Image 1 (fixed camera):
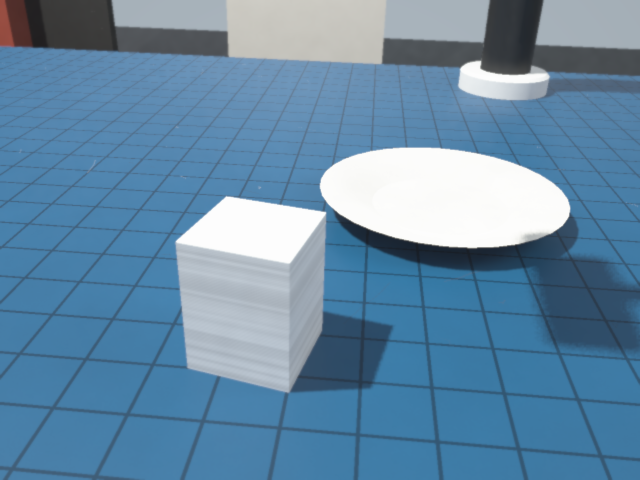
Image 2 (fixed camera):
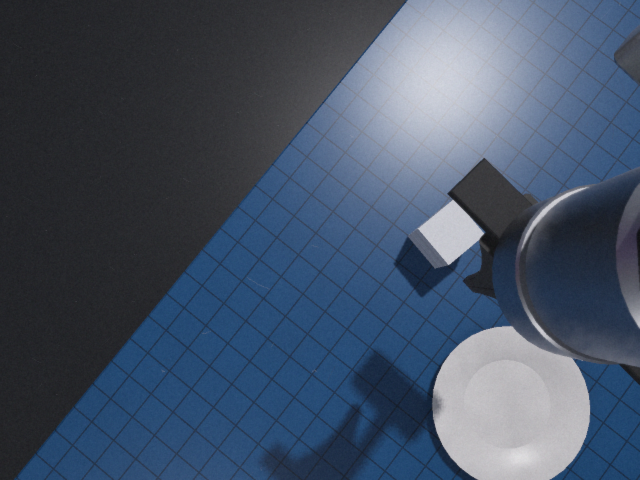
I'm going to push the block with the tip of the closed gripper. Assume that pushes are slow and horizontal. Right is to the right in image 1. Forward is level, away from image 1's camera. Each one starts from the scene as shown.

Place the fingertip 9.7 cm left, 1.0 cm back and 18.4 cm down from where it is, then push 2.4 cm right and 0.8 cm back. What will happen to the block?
It slides, and turns counterclockwise by about 15° (seen from above).

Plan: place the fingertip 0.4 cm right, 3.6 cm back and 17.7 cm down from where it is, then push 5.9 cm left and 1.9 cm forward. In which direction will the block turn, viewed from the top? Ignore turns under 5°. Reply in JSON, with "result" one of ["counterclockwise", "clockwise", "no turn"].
{"result": "clockwise"}

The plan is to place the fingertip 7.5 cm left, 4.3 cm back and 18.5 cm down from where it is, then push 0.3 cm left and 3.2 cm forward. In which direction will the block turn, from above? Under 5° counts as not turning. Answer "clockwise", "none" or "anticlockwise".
clockwise

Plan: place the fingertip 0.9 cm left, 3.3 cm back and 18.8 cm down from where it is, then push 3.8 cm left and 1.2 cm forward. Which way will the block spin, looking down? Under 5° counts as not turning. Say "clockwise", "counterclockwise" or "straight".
clockwise

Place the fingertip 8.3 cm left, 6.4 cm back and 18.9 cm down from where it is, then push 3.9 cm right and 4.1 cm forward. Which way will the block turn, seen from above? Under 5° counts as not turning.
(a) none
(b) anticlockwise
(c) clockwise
b

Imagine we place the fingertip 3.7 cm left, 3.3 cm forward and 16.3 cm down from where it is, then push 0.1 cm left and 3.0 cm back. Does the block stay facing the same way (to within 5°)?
No.

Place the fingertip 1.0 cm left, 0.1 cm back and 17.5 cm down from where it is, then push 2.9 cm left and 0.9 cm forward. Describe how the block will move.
It slides, and turns counterclockwise by about 15° (seen from above).

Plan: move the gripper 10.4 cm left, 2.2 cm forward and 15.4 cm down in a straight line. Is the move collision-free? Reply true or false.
true

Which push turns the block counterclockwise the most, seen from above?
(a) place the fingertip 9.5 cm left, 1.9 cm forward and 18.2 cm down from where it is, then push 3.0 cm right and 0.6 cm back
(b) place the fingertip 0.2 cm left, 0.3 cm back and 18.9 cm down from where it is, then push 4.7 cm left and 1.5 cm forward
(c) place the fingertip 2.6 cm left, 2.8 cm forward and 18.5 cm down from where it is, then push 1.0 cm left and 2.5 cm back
(b)

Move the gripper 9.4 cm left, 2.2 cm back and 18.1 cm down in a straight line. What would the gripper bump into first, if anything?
The block

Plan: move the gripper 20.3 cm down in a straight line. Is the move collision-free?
No
